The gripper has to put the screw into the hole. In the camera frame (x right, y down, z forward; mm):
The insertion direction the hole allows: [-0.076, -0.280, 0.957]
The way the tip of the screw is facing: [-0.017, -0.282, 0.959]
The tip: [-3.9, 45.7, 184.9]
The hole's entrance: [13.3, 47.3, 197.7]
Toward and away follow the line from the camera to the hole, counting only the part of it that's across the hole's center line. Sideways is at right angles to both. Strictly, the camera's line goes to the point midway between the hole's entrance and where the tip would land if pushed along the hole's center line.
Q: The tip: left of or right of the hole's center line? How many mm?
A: left, 16.9 mm

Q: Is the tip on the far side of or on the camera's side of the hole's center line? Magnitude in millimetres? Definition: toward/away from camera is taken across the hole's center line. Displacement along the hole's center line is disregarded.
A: camera's side, 8.1 mm

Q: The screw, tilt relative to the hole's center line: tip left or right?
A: right
